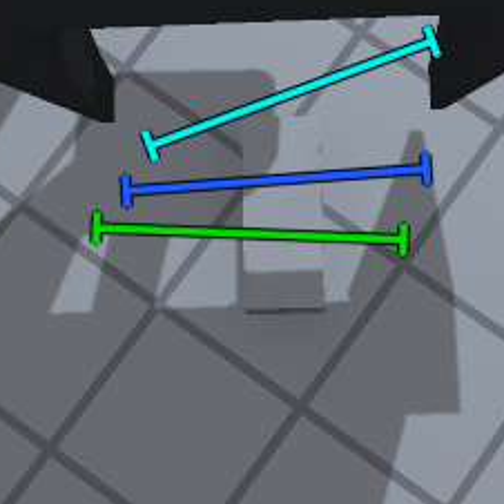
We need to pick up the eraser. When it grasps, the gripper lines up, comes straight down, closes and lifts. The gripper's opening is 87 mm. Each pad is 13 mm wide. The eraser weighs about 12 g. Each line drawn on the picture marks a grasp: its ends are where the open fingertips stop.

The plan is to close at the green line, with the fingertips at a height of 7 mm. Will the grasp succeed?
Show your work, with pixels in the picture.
Open fingertips: [96, 227] and [403, 239]
Way in: clear.
The fingers overlap it by 5 mm from their tips.
Width at the pads: 22 mm
Once gripped, the pads press on it head-on.
Weight: about 12 g
Center of mass: [283, 215], 6 mm horizontally from the middle of where it's gripped
The pads can hold that.
Answer: Yes
